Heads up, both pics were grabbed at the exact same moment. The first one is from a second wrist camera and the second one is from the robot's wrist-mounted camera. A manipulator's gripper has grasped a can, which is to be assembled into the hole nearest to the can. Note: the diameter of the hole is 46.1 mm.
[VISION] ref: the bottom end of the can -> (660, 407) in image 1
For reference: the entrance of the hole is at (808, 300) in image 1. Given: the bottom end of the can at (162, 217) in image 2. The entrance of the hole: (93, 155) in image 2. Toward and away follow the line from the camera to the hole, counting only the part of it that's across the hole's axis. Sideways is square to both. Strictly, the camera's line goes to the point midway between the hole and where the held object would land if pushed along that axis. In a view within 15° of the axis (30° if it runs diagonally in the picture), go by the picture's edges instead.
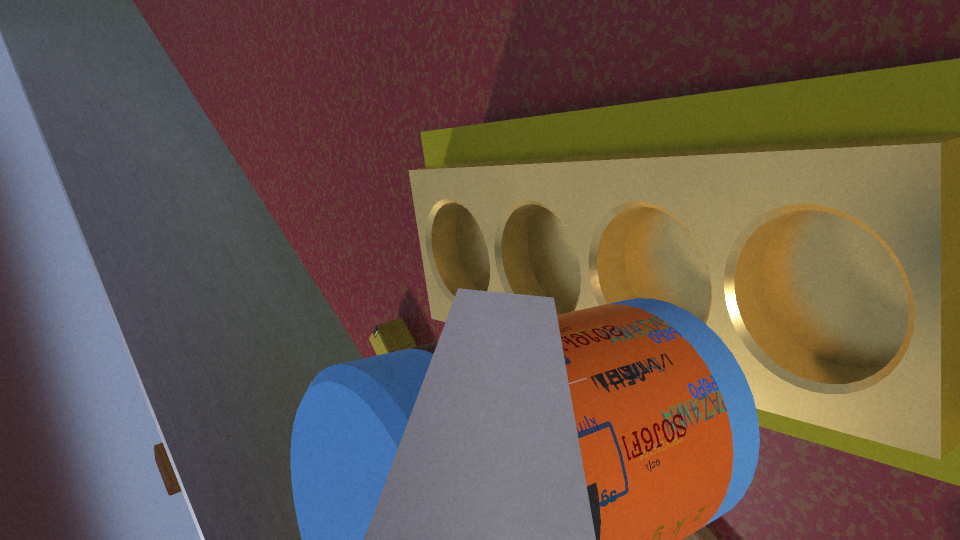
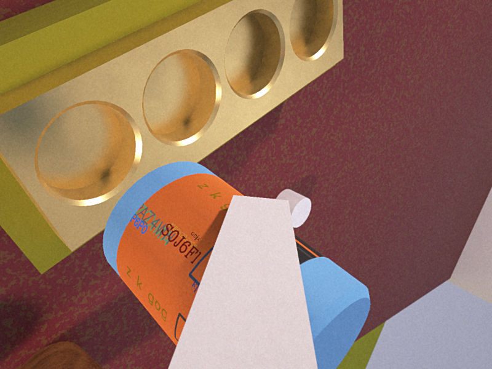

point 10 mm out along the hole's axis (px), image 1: (786, 310)
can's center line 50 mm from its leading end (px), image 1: (459, 485)
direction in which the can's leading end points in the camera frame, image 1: [0.78, -0.12, 0.61]
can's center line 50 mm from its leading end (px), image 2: (266, 315)
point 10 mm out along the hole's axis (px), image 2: (103, 162)
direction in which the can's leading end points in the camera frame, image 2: [-0.68, -0.48, 0.56]
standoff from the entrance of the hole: 65.5 mm
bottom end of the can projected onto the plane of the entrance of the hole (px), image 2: (77, 154)
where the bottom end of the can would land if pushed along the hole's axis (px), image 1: (832, 319)
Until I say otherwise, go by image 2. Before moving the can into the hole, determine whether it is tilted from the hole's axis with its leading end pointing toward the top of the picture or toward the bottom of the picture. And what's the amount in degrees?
up, 5°
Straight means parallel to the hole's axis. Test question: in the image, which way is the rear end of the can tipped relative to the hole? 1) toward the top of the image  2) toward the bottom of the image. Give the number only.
2
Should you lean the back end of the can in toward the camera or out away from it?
toward
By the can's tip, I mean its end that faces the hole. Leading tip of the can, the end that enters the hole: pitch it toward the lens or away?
Away
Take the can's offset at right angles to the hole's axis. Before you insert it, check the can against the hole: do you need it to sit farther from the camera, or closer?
Farther
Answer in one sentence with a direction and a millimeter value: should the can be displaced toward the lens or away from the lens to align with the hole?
It should be displaced 6.3 mm away from the lens.
